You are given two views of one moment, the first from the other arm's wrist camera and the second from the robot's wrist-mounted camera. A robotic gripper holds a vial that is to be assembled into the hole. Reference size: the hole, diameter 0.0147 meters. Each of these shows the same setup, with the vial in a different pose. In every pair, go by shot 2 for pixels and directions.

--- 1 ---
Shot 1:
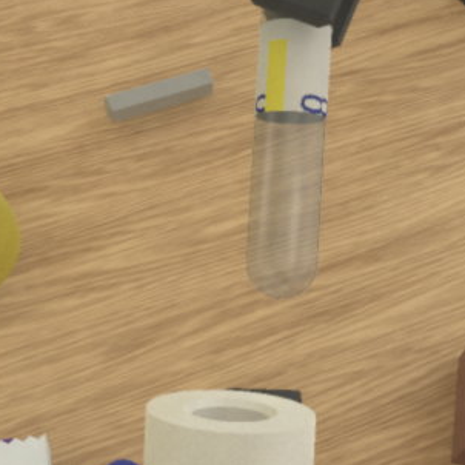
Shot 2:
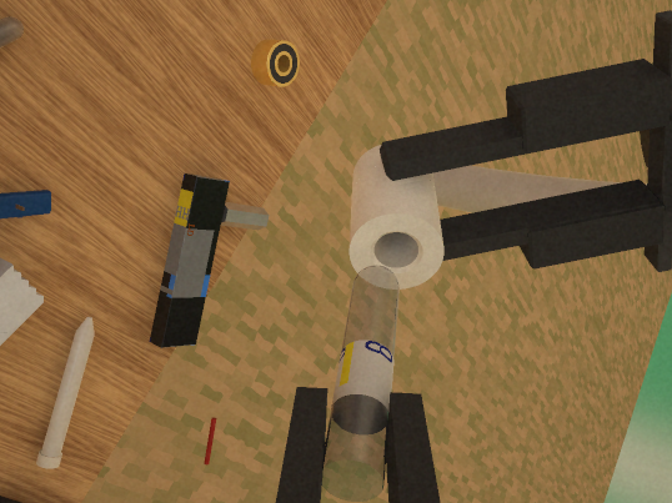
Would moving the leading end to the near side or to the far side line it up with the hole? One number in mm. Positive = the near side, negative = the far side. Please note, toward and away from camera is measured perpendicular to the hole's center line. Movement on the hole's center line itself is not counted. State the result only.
-7.8
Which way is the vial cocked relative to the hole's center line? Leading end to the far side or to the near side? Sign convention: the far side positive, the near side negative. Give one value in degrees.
0
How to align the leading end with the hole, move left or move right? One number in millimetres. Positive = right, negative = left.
6.0
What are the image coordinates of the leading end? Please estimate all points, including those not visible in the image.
(377, 274)
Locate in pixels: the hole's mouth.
(396, 252)
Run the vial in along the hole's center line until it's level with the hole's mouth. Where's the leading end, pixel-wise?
(377, 233)

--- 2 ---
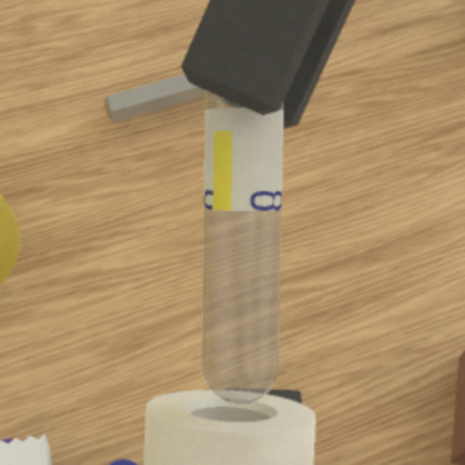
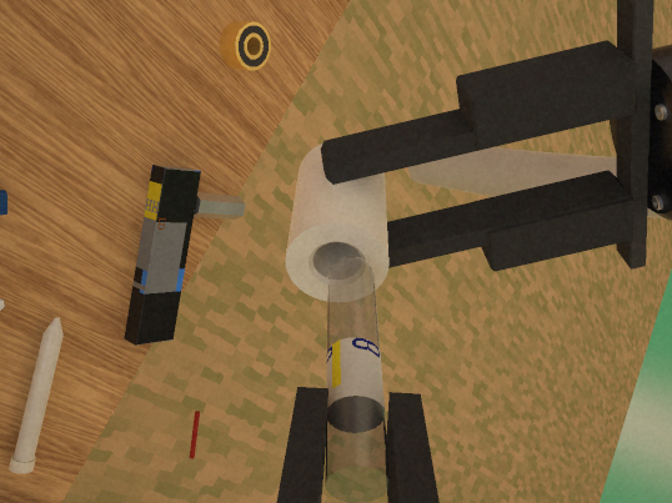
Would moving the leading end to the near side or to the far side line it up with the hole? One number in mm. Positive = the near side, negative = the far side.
-2.5
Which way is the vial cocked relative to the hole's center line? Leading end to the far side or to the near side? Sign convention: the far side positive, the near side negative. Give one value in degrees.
-1
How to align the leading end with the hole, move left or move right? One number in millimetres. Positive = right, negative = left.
-4.0
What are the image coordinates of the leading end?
(350, 263)
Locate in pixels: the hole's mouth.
(337, 264)
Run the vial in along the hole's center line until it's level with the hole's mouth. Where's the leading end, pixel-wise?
(350, 258)

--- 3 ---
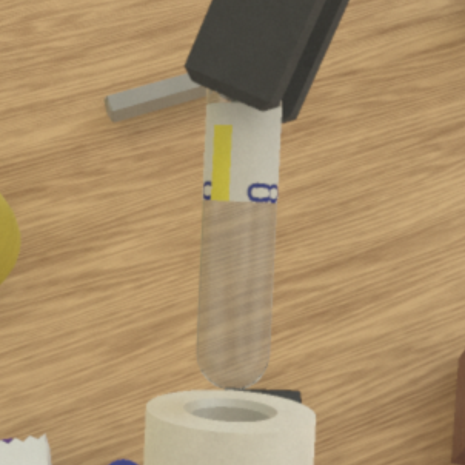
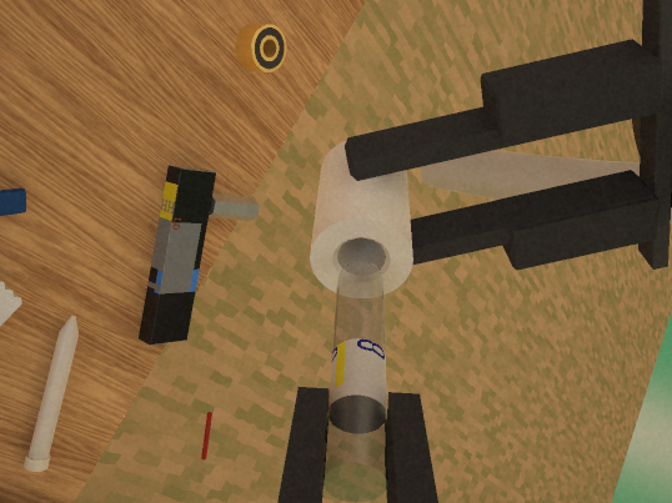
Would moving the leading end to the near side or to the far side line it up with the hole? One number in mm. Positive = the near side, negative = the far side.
0.0
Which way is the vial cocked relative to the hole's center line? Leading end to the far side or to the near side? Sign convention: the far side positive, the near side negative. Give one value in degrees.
0
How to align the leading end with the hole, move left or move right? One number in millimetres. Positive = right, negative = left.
0.0
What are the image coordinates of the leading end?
(361, 268)
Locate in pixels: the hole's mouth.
(361, 260)
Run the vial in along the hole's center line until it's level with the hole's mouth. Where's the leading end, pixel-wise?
(361, 260)

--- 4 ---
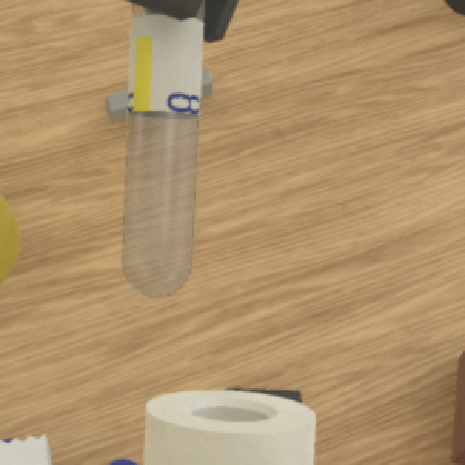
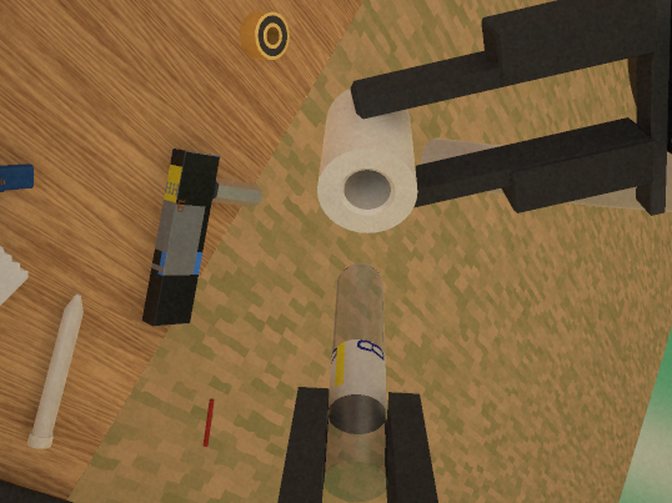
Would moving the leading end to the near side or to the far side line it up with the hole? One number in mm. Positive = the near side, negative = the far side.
15.6
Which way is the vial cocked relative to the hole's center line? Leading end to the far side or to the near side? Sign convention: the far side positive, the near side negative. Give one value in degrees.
0
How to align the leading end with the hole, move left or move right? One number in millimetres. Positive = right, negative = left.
1.6
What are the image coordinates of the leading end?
(360, 271)
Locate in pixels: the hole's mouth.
(367, 192)
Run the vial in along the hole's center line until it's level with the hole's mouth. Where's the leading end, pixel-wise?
(361, 233)

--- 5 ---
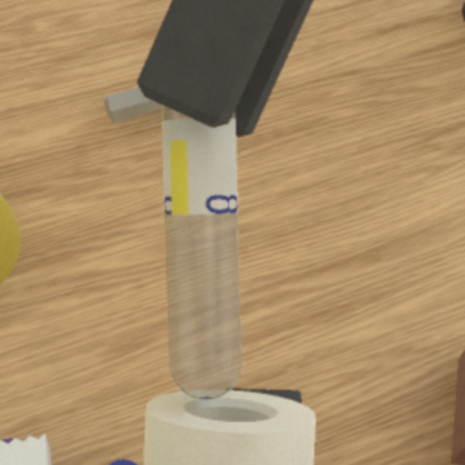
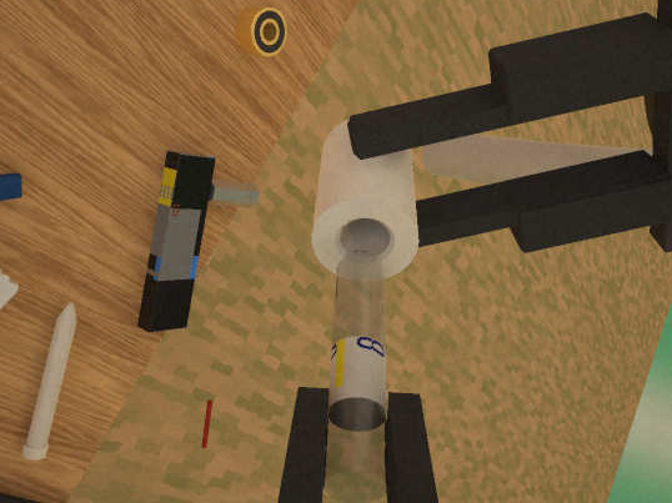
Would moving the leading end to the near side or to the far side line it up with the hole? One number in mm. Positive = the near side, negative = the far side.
4.9
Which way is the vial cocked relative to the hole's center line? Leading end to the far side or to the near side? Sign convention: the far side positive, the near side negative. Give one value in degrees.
-4
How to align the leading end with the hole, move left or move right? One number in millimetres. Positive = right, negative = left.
1.2
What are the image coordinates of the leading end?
(360, 257)
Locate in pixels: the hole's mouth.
(364, 241)
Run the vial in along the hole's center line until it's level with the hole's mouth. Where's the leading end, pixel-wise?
(360, 254)
